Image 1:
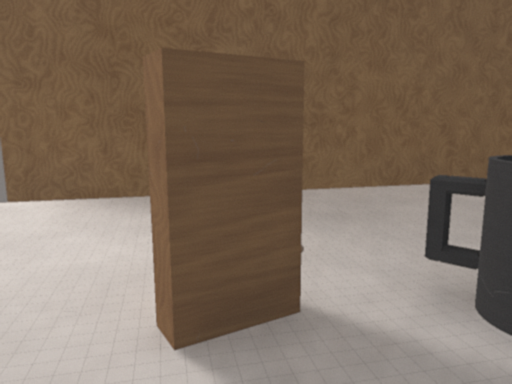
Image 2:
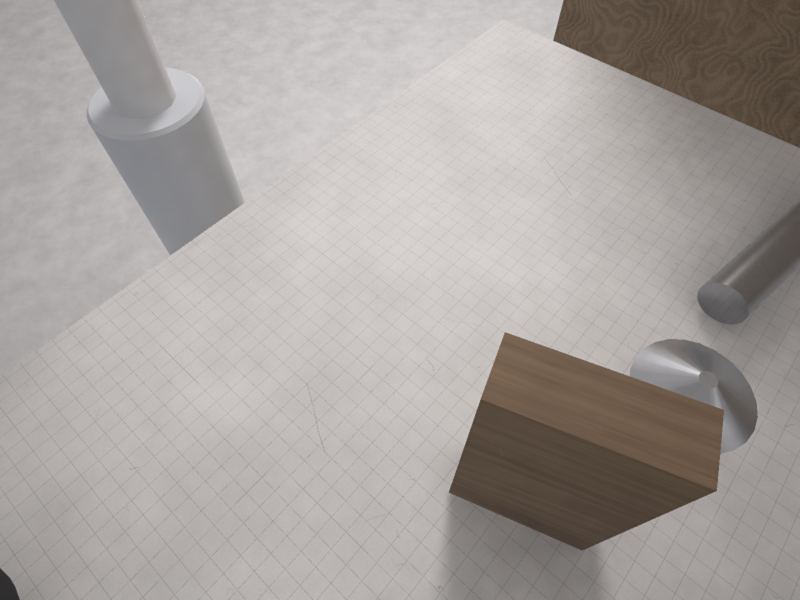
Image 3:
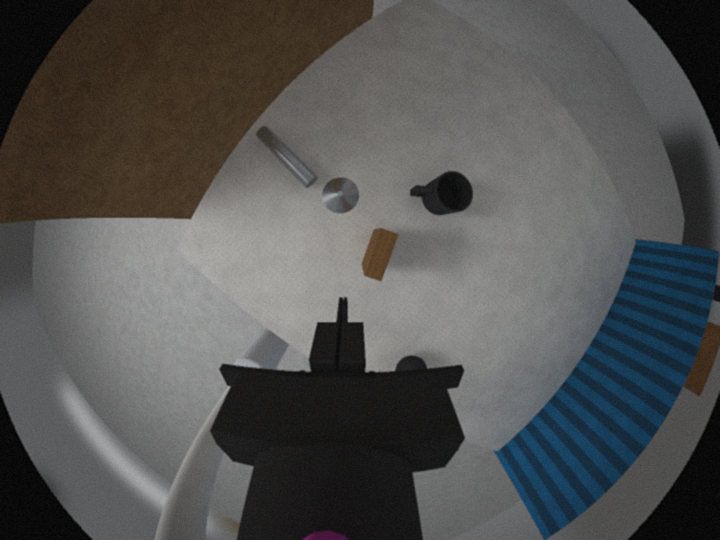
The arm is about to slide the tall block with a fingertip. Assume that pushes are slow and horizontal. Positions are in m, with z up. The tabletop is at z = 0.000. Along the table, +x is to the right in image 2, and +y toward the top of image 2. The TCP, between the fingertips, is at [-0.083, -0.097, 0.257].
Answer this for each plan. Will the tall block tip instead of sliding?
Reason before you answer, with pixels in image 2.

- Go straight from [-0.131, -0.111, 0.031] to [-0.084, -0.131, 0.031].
Center of mass: [550, 461]
Path: [369, 414] to [468, 455]
The push is 0.031 m up, and the edge of the base is 0.034 m past the center of mass.
Tipping takes table friction over about 1.1, and most tables have less.
Answer: No.
